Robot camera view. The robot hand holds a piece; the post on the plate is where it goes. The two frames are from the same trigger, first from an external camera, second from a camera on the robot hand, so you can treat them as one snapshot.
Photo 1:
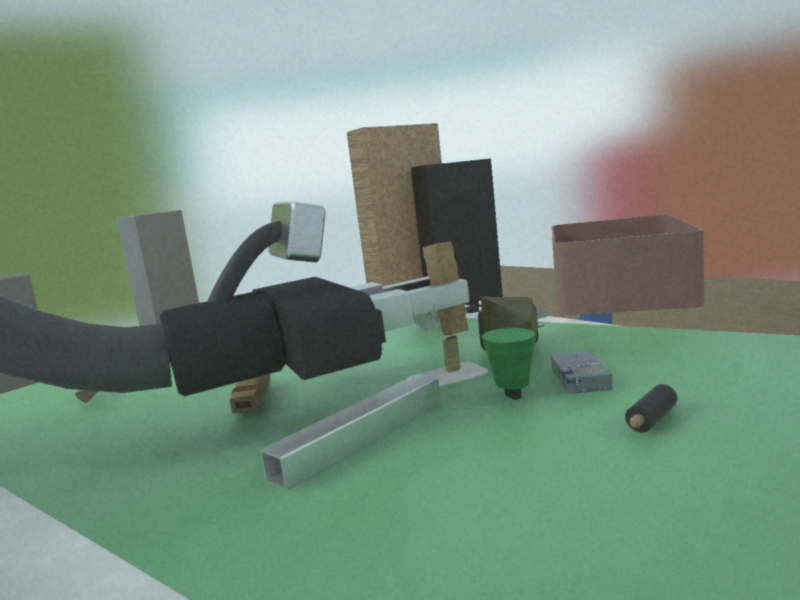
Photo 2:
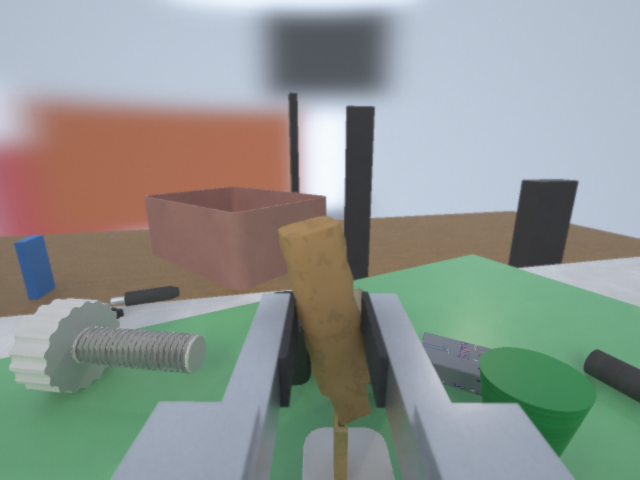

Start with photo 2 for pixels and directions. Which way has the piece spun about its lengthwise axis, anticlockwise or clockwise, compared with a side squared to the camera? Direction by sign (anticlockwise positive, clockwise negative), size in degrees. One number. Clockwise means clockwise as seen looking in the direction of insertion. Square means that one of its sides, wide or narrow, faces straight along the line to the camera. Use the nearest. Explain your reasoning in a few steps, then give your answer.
Across its bottom, its midline runs from [333, 407] to [361, 395]
Square to the camera, that would run from [332, 405] to [362, 397]
So it's rolled about 11° anticlockwise
Answer: 11

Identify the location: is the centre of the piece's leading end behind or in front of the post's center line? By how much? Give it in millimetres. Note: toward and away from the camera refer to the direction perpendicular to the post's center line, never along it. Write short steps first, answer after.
Photo 2: bottom at [347, 401], post at [340, 416]
Photo 1: bottom at [456, 332], post at [449, 336]
Let g be the gap along the axis, d the offset away from photo 2's camera, and s the offset to the right in photo 2
s ≈ 2.5 mm
In photo 2 it looks 5.1 mm out along the axis: 0.71 g + 0.71 d - 0.01 s = 5.1
In photo 1 it looks 5.3 mm across the axis (right is positive): 0.92 d + 0.39 s = 5.3
Solving: g = 2.5 mm, d = 4.7 mm
Answer: 4.7 mm behind

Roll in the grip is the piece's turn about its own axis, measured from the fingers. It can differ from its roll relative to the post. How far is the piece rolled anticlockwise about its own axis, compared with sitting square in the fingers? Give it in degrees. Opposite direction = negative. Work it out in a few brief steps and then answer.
Across its bottom, its midline runs from [333, 407] to [361, 395]
Square in the fingers, that would run from [332, 404] to [363, 399]
So it's rolled about 16° anticlockwise
Answer: 16

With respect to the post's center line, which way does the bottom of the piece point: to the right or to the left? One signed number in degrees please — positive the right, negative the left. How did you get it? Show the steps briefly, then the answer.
Bottom at [347, 401]
50 mm back along its center line: [320, 283]
If it were straight, that would be at [350, 279]
The difference has a component of 29.6 px to the left
At about 2.95 px/mm, that's 29.6 / 2.95 = 10.0 mm
Its top leans asin(10.0 / 50) = 12° that way, so its bottom points to the right
Answer: 12

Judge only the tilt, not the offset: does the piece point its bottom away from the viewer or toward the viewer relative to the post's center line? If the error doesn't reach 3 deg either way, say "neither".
neither

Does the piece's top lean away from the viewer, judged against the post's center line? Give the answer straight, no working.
No

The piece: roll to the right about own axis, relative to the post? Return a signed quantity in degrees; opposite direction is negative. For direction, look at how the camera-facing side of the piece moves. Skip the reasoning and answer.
16

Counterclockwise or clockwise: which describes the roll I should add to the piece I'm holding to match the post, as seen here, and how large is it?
Clockwise, 16°.
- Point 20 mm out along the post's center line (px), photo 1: [447, 311]
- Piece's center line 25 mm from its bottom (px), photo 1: [449, 301]
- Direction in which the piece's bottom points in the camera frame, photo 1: [0.21, 0.98, 0.02]
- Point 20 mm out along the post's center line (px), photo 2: [341, 370]
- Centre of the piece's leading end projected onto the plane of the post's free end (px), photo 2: [347, 407]
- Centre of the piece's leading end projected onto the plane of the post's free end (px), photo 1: [456, 336]
